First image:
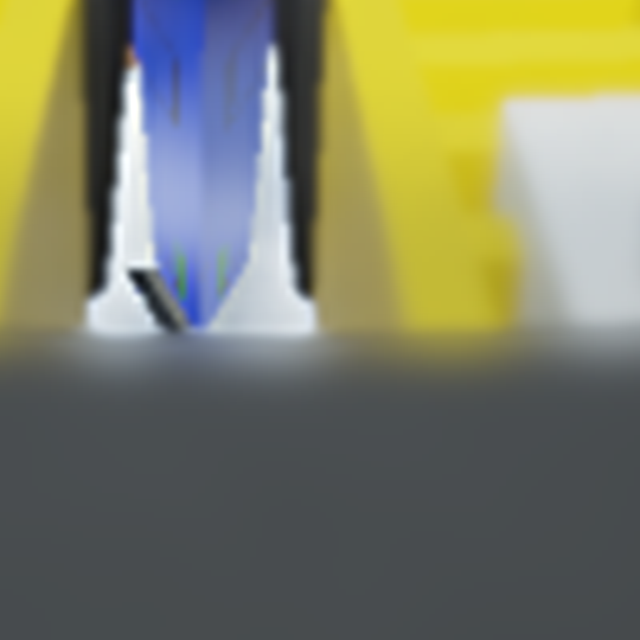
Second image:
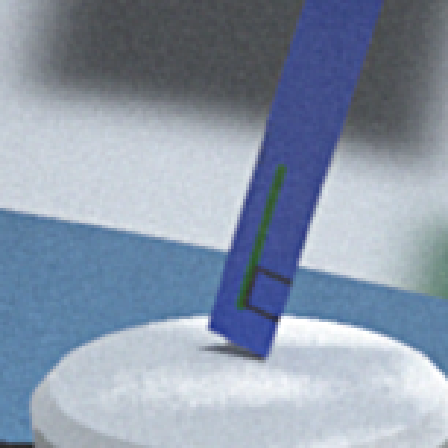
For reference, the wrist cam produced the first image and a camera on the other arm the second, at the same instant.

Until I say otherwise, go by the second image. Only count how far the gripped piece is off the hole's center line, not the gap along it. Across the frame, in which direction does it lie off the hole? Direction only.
right

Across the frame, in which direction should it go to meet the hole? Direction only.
left

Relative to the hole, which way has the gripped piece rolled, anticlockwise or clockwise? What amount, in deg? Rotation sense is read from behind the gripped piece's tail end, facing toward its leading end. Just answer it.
Clockwise, 1°

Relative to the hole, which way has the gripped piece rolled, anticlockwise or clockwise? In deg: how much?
Clockwise, 1°

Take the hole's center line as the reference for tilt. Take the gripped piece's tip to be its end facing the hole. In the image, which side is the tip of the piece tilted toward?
Left

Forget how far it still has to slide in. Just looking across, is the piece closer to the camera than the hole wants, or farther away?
closer

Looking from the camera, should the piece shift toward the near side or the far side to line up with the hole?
Far side
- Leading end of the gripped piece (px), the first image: (201, 287)
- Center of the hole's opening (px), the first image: (175, 296)
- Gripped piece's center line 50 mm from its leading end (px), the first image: (203, 61)
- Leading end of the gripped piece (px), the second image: (247, 341)
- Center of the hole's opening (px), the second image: (240, 348)
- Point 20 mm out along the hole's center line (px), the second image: (241, 167)
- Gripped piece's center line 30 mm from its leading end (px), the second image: (332, 69)
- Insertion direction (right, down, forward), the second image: [-0.01, 0.94, 0.33]
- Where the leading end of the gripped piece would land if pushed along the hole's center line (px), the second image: (247, 354)
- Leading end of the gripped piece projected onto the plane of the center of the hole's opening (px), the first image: (201, 286)
